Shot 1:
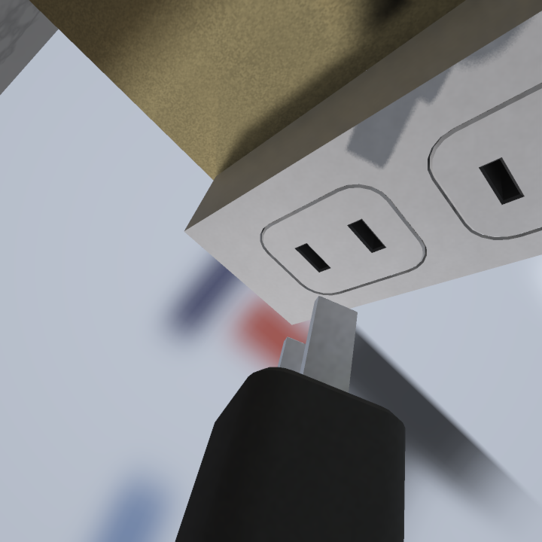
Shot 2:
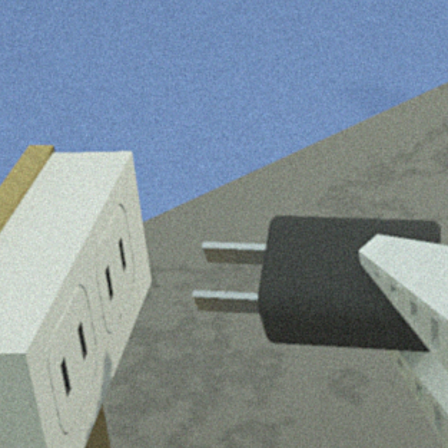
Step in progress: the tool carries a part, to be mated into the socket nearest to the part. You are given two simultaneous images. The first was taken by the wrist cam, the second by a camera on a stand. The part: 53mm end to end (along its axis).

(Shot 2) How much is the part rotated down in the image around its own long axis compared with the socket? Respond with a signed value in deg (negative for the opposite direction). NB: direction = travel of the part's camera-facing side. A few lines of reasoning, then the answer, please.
Across its tip, its midline runs from (194, 303) to (204, 249)
Matched to the socket, that would run from (191, 292) to (206, 260)
So it's rolled about 28° down in the image
=> 28
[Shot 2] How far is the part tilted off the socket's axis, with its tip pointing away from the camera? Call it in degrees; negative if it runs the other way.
3
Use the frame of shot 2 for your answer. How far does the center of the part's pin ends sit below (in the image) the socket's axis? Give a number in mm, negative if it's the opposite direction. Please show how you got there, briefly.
Tip at (199, 276), socket at (116, 268)
Gap along the axis ≈ 19.3 mm
Pushed straight in, it lands at (115, 276)
Its miss has a component of 7.6 px down in the image
Scale that way ≈ 4.44 px/mm
Offset = 7.6 / 4.44 = 1.7 mm
=> 1.7
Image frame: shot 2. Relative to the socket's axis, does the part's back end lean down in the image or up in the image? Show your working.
Tip at (199, 276)
30 mm back along its center line: (332, 282)
If it were straight, that would be at (333, 275)
The difference has a component of 6.5 px down in the image
At about 4.59 px/mm, that's 6.5 / 4.59 = 1.4 mm
Its back end leans asin(1.4 / 30) = 3° that way, so its tip points up in the image
=> down
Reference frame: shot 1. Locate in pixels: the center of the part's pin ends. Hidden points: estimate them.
(318, 325)
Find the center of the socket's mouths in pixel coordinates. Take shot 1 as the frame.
(338, 247)
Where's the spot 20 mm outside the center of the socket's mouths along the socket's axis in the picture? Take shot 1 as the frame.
(317, 335)
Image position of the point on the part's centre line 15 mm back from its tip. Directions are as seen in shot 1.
(301, 414)
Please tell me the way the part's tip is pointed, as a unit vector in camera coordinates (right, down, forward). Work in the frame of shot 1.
[0.23, -0.70, 0.67]
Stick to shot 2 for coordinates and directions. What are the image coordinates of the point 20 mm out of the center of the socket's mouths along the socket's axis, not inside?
(202, 268)
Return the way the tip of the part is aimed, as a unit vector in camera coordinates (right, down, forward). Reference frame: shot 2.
[-0.98, -0.05, 0.21]
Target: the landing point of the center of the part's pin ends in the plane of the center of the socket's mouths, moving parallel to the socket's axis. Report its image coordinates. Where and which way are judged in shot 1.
(338, 241)
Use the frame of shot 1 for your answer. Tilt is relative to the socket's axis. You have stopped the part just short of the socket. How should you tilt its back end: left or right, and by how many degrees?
Left, 2°
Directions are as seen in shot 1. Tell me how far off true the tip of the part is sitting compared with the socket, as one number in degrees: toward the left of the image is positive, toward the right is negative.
2°
